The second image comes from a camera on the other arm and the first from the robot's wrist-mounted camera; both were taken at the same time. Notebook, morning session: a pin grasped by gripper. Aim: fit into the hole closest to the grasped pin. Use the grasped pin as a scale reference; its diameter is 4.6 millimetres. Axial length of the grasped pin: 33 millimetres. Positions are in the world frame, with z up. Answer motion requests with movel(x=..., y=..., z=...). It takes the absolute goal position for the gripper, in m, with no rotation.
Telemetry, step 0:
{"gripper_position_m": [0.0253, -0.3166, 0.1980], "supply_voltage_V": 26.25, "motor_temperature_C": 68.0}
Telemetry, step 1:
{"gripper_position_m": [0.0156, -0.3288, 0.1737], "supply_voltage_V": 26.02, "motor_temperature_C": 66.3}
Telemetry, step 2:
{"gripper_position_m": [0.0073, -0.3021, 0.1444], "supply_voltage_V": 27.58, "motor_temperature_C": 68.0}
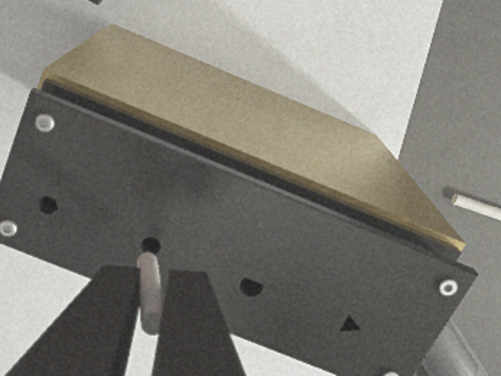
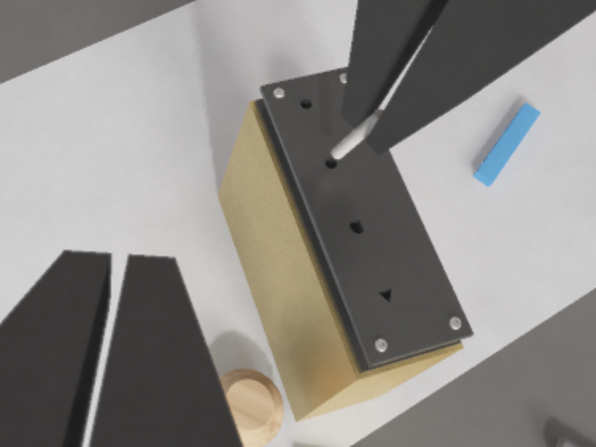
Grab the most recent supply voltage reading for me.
27.58 V
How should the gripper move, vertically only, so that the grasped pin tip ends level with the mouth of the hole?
movel(x=0.0073, y=-0.3021, z=0.1361)
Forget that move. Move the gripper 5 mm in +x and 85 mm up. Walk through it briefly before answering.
Now at [0.0073, -0.3021, 0.1444]
Move by [0.0050, 0.0000, 0.0850]
x: 0.0073 + 0.0050 = 0.0123
y: -0.3021 + 0.0000 = -0.3021
z: 0.1444 + 0.0850 = 0.2294
=> movel(x=0.0123, y=-0.3021, z=0.2294)
